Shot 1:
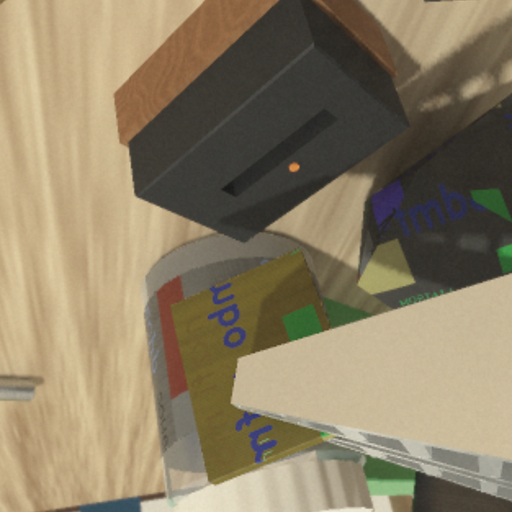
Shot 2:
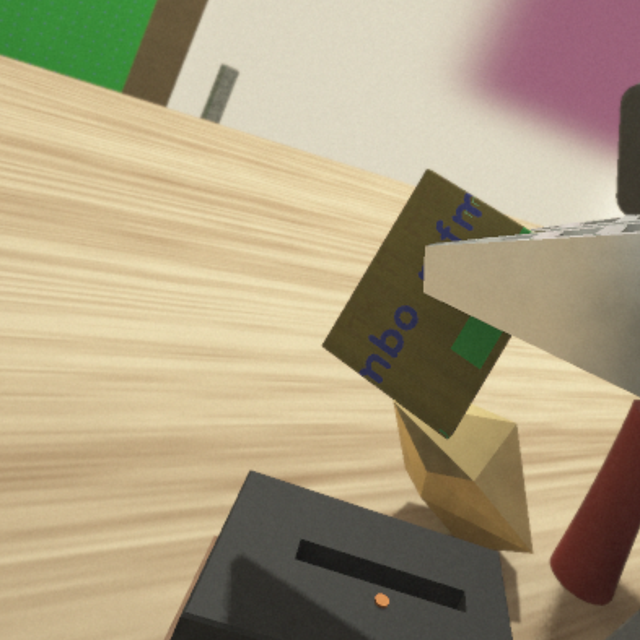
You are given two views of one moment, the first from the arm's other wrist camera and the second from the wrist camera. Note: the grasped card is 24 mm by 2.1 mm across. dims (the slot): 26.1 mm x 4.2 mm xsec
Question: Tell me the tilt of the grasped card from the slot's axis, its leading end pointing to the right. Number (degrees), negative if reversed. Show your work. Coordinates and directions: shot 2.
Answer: Leading end at (384, 390)
30 mm back along its center line: (486, 219)
If it were straight, that would be at (464, 209)
The difference has a component of 24.2 px to the right
At about 6.76 px/mm, that's 24.2 / 6.76 = 3.6 mm
Its rear end leans asin(3.6 / 30) = 7° that way, so its leading end points to the left
Answer: -7
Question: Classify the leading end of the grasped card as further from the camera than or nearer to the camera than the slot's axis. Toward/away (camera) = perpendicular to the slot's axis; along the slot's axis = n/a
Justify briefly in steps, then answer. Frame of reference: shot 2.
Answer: Shot 2: leading end at (384, 390), slot at (383, 575)
Shot 1: leading end at (236, 279), slot at (276, 156)
Let g be the gap along the axis, d the offset away from shot 2's camera, and s the offset to the right in shot 2
s ≈ -11.0 mm
In shot 2 it looks 20.9 mm out along the axis: 0.8 g + 0.6 d + 0.04 s = 20.9
In shot 1 it looks 17.8 mm out along the axis: 0.77 g - 0.6 d - 0.24 s = 17.8
Solving: g = 23.2 mm, d = 4.6 mm
Answer: Further
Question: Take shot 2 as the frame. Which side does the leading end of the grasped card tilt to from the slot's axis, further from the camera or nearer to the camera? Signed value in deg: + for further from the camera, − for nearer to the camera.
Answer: -4
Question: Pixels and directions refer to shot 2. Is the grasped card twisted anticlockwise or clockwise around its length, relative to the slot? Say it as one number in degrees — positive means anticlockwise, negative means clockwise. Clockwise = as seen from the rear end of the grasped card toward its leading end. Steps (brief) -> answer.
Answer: Across its leading end, its midline runs from (324, 345) to (449, 438)
Matched to the slot, that would run from (313, 353) to (453, 426)
So it's rolled about 24° clockwise
Answer: -24
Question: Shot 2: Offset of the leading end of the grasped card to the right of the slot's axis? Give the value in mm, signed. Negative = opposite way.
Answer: -11.0
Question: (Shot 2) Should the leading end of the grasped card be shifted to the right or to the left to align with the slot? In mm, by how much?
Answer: 11.0 mm right
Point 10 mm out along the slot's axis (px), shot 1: (288, 199)
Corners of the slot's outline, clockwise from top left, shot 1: (220, 189), (324, 108), (338, 119), (235, 197)
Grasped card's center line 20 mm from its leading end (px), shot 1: (266, 381)
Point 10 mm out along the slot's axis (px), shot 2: (410, 516)
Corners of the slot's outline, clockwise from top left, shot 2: (300, 538), (464, 590), (466, 613), (294, 559)
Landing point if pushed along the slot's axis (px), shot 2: (325, 525)
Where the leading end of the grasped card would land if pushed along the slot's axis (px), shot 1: (214, 172)
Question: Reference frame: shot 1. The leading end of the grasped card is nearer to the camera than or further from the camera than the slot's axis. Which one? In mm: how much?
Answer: 0.6 mm further
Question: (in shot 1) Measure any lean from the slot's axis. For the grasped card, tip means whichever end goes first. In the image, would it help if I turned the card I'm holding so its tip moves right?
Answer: Yes
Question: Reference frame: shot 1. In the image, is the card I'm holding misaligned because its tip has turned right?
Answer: No
